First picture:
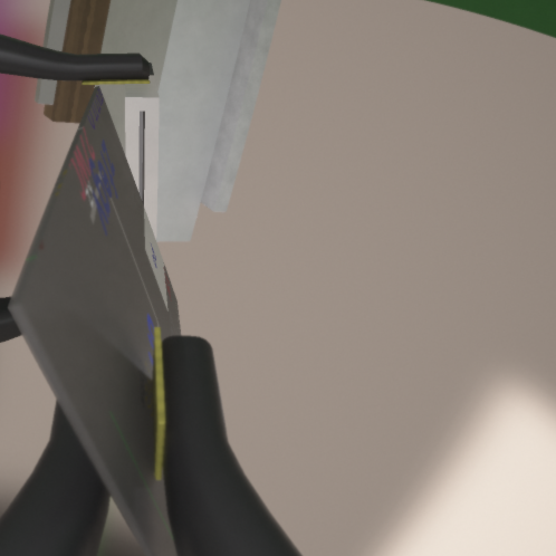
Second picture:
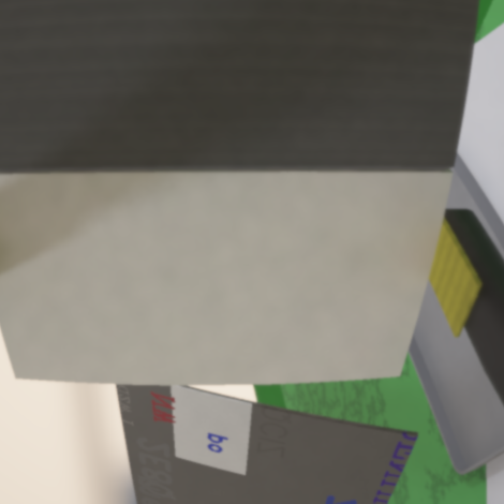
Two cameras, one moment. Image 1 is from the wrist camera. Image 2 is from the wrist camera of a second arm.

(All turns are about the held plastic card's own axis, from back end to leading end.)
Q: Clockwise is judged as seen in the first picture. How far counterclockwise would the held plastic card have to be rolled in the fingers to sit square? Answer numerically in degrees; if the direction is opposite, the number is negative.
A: -19
